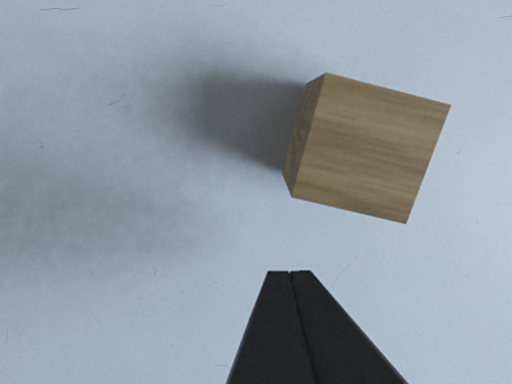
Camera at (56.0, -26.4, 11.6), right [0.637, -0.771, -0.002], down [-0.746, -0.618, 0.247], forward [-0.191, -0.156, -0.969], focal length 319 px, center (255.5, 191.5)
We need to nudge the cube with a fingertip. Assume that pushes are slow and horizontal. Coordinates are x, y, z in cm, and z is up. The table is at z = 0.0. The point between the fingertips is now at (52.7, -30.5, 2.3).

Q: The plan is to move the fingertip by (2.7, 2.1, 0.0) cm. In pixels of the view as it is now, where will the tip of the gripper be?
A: (295, 172)

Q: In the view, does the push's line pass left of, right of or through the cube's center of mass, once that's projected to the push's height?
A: Left of it

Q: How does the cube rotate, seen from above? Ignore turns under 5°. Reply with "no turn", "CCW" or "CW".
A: CW
